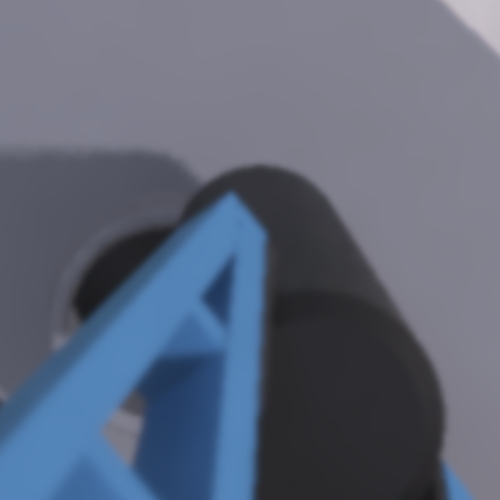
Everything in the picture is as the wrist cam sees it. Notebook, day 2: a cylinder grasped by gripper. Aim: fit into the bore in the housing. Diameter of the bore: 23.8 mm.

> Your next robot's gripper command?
Swing the cylinder's rear end 5 degrees away from the camera, pivoting on its tip. Shift the cylinder 13 mm left and 6 mm away from the camera. Then push it straight in.
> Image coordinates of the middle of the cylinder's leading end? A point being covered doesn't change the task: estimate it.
(258, 248)
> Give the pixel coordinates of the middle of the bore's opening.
(168, 326)
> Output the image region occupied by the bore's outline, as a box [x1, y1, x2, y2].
[69, 229, 265, 422]
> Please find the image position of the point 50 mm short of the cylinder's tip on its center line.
(285, 337)
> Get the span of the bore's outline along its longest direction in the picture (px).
199 px
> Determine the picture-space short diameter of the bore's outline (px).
189 px
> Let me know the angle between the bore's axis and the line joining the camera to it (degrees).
17 degrees
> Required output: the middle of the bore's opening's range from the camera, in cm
23.4 cm
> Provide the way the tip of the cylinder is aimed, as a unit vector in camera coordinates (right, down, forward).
[-0.09, 0.00, 1.00]
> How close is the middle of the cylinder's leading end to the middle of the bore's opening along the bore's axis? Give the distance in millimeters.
2 mm
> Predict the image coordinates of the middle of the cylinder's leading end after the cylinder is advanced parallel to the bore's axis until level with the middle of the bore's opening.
(255, 244)
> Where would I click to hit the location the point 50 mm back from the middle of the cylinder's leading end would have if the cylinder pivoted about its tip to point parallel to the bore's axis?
(318, 377)
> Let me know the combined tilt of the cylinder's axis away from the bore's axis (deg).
6 degrees
